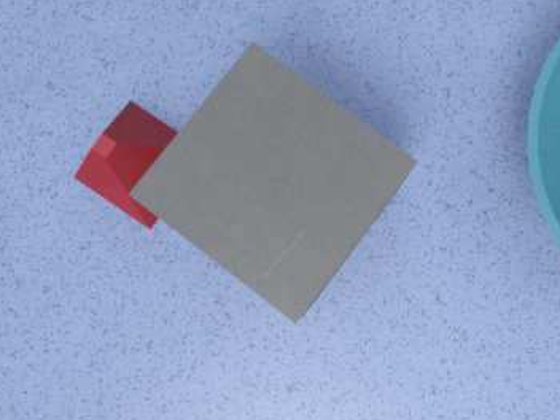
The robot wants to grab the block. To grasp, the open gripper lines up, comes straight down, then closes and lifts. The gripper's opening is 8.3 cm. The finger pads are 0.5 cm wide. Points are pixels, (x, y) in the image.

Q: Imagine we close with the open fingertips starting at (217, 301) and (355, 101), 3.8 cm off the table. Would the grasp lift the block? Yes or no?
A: Yes
